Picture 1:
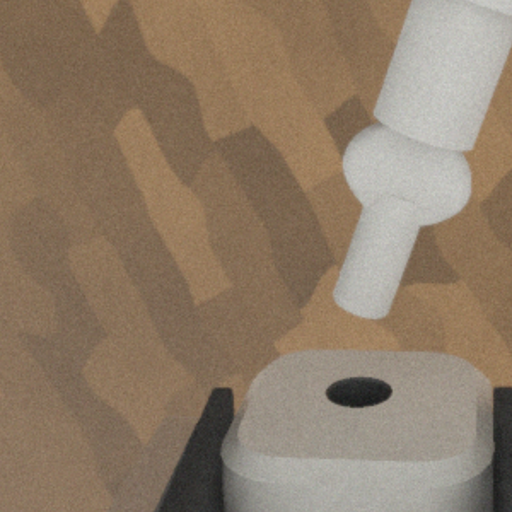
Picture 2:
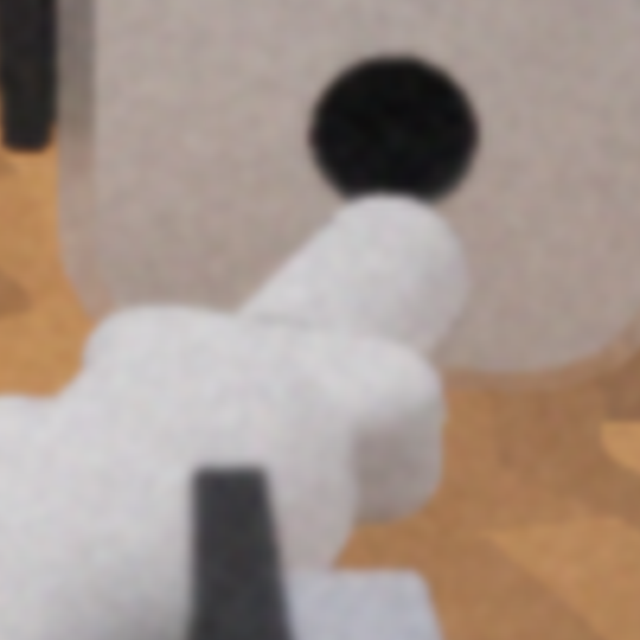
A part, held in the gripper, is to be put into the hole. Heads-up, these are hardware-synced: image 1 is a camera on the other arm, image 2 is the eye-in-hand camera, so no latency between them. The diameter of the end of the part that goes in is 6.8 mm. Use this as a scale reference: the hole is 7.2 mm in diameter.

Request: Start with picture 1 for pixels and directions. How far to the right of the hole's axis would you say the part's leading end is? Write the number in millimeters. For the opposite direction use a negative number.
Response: +0.4
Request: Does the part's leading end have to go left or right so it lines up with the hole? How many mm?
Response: Left, 0.4 mm
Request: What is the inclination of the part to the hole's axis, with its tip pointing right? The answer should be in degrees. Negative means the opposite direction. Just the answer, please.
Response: -19
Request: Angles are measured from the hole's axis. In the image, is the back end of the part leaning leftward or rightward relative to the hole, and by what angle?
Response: Rightward, 19°
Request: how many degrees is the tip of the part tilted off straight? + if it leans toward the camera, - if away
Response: -3°
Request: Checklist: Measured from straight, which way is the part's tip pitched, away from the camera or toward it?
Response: The tip is pitched 3° away from the camera.
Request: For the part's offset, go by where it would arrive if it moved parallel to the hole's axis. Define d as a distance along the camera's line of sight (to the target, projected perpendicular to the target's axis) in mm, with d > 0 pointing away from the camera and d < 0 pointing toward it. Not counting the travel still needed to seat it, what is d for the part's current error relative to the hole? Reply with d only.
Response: 2.5
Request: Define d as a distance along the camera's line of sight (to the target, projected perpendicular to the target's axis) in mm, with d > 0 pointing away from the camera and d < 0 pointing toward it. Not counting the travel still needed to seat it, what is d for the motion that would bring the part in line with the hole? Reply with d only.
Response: -2.5
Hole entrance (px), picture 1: x=359, y=391
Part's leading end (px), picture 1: x=360, y=304
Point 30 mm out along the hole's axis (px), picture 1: x=352, y=142
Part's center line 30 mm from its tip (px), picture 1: x=447, y=64
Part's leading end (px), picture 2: x=396, y=269
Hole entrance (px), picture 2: x=393, y=135
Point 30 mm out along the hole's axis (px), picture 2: x=413, y=405
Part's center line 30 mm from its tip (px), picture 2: x=135, y=545
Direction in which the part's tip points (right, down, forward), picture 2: [0.41, -0.20, 0.89]
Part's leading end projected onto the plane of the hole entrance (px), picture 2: x=390, y=187
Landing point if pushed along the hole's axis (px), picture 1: x=362, y=381
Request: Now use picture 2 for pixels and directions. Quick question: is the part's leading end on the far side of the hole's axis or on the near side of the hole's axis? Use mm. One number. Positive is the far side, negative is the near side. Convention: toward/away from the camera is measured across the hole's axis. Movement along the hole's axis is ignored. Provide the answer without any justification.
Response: +2.6
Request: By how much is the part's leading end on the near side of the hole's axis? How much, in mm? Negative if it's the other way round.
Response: -2.6
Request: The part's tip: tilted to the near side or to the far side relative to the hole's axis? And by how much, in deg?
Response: Far side, 3 degrees
